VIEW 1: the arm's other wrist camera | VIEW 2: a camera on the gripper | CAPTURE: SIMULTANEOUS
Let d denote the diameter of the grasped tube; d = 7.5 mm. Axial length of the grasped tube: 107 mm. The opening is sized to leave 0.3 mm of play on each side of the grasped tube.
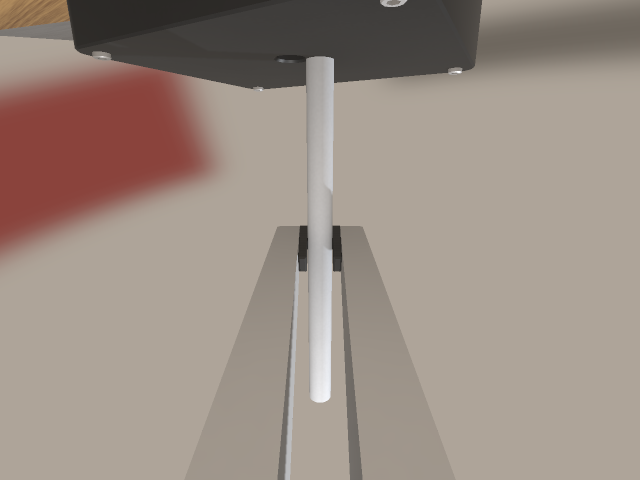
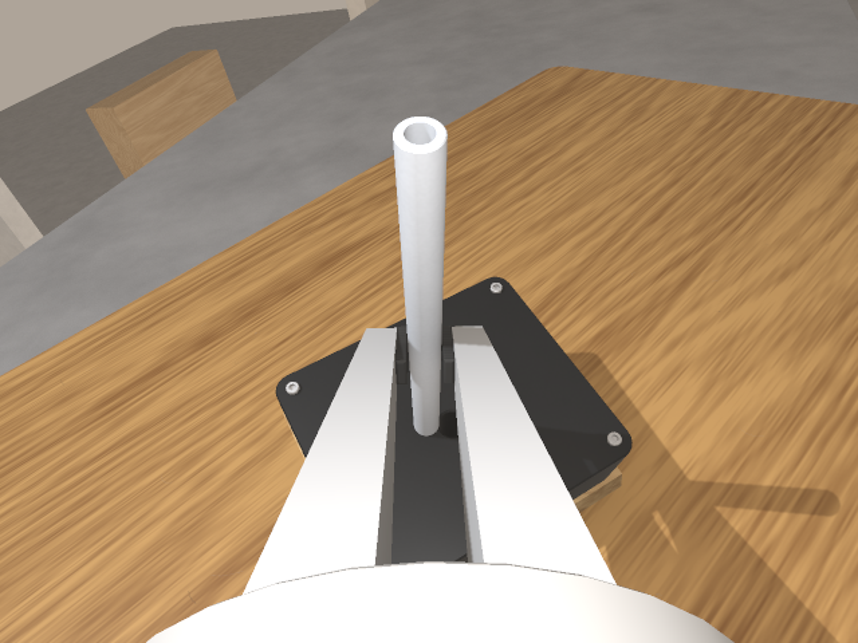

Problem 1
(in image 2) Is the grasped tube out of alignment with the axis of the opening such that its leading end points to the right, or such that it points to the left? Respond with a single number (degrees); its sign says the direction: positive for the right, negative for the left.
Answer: 0
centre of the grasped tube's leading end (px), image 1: (320, 59)
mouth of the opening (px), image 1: (290, 59)
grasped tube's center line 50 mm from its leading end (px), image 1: (320, 239)
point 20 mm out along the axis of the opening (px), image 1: (292, 137)
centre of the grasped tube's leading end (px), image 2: (426, 423)
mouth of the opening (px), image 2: (452, 423)
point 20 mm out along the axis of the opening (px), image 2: (454, 395)
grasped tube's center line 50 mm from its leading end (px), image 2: (424, 340)
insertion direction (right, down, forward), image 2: [0.00, 0.53, 0.85]
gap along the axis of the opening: 0.1 mm
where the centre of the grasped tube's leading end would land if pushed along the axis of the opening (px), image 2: (426, 423)
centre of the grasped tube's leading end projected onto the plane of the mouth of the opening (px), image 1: (320, 59)

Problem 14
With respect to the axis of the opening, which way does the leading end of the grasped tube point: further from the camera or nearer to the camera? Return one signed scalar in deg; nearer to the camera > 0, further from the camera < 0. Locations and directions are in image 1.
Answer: 0
